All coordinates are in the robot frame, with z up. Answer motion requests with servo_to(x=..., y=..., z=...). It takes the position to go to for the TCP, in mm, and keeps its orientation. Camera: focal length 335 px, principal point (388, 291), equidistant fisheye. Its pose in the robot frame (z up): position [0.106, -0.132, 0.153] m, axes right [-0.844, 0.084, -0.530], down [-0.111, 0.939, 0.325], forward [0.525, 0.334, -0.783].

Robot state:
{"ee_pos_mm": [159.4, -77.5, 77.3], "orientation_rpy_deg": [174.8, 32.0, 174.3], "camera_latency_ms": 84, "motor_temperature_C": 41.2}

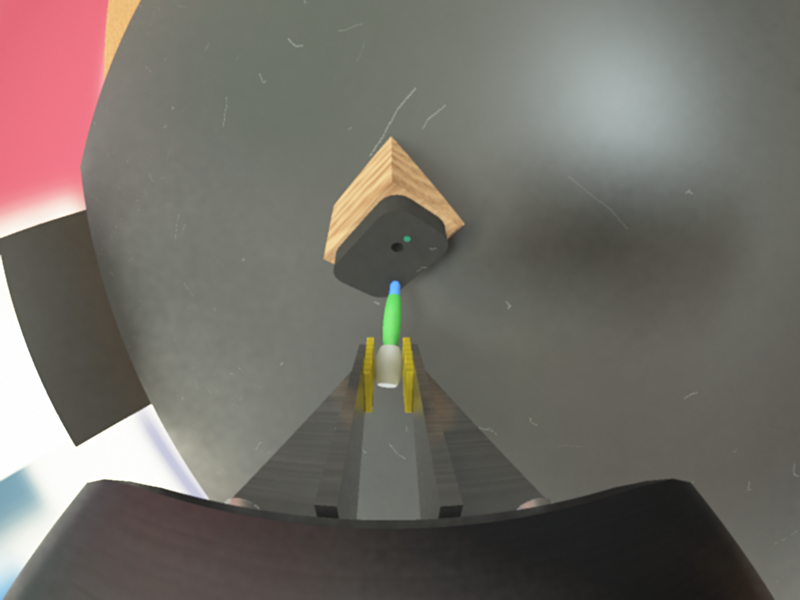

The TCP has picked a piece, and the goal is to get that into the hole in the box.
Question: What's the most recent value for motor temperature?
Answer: 41.2 C
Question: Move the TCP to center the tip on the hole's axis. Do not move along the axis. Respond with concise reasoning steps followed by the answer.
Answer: Now at [159.4, -77.5, 77.3]
Move by [-5.8, -14.0, 6.5]
x: 159.4 - 5.8 = 153.6
y: -77.5 - 14.0 = -91.5
z: 77.3 + 6.5 = 83.8
Answer: servo_to(x=153.6, y=-91.5, z=83.8)
